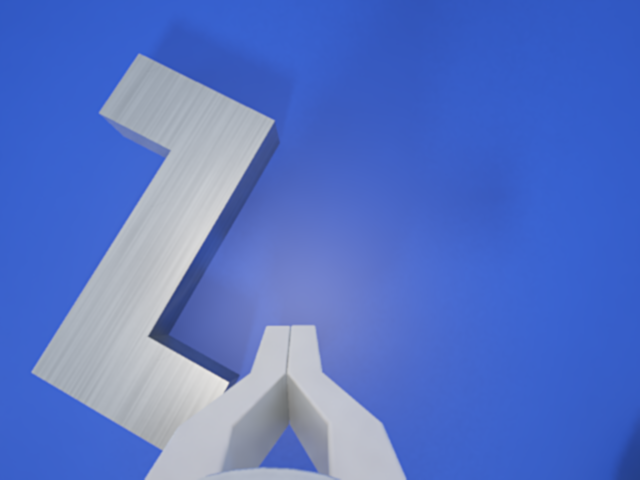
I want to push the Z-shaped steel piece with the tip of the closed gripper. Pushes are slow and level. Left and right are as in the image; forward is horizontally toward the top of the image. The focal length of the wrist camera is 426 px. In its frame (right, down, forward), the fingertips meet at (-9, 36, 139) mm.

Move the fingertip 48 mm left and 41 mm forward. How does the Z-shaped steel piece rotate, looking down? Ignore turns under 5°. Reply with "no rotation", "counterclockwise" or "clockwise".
no rotation

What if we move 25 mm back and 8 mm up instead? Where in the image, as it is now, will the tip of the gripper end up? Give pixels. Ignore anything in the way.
(289, 439)

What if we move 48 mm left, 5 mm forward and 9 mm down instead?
(157, 335)

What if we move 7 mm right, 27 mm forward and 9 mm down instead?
(314, 272)
